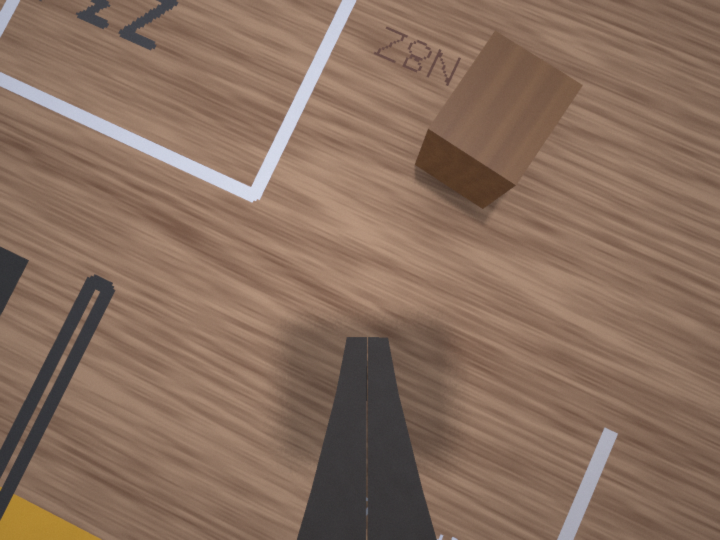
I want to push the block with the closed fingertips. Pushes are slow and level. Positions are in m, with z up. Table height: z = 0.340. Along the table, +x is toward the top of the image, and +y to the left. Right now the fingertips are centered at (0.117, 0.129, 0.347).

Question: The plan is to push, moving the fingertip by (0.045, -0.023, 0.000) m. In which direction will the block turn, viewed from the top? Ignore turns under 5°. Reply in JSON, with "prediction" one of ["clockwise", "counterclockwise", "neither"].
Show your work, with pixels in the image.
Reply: The push goes from (367, 359) to (465, 163).
In the image, it goes mostly up.
The center of mass is at (488, 129). Projected to the push's height, it's at (484, 135).
The push's line passes through the center of mass.
Pushing up, through the center of mass, slides it with almost no turn.
Answer: {"prediction": "neither"}

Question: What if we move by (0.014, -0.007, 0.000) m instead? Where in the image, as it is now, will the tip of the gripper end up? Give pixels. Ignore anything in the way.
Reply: (399, 294)

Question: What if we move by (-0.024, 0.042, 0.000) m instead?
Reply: (179, 470)
